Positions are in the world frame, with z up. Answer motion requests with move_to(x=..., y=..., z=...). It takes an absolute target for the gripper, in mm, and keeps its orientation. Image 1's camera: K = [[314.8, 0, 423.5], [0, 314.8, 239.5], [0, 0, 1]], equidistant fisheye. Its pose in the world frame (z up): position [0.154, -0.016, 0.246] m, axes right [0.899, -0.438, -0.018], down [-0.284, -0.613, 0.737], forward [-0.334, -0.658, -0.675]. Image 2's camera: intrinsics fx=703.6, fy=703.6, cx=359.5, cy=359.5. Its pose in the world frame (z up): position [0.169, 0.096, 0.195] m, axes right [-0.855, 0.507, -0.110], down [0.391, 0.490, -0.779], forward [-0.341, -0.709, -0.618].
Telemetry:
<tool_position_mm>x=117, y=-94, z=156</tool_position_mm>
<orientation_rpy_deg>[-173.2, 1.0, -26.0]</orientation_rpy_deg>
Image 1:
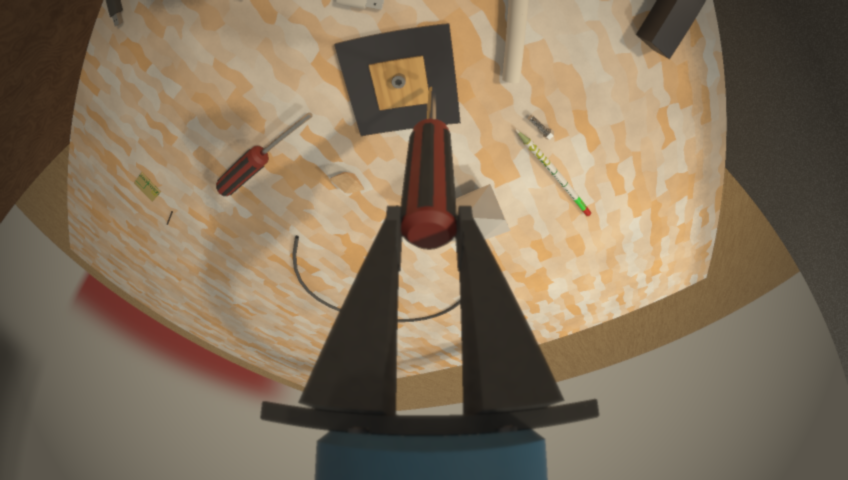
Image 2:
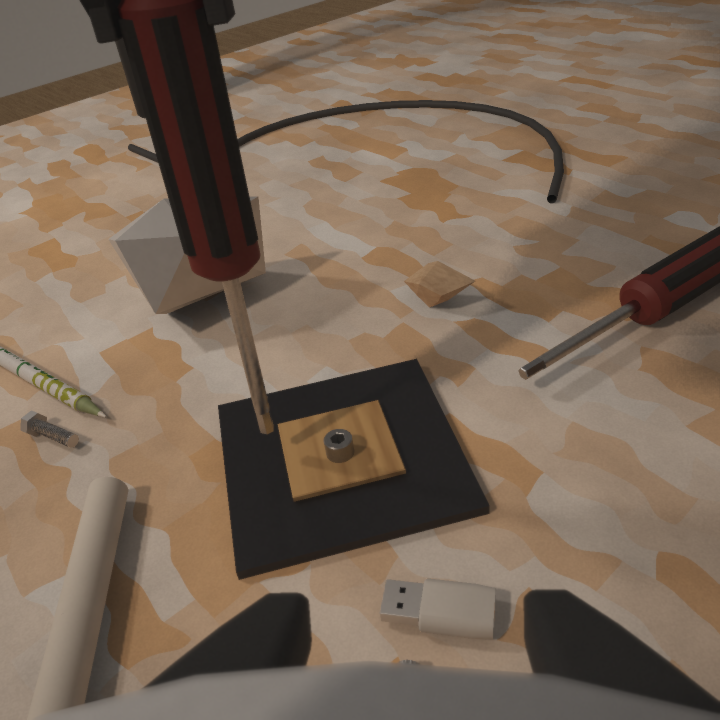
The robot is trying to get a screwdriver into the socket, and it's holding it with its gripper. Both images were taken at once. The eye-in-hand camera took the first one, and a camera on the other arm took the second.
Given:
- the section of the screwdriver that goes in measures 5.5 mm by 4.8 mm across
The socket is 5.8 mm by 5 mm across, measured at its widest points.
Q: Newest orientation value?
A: [-173.2, 1.0, -26.0]
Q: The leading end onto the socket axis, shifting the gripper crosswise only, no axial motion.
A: move_to(x=96, y=-79, z=156)
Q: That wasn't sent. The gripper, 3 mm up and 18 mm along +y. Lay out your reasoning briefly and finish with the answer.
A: Now at x=117, y=-94, z=156
Move by x=0, y=18, z=3
x: 117 + 0 = 117
y: -94 + 18 = -76
z: 156 + 3 = 159
Answer: move_to(x=117, y=-76, z=159)
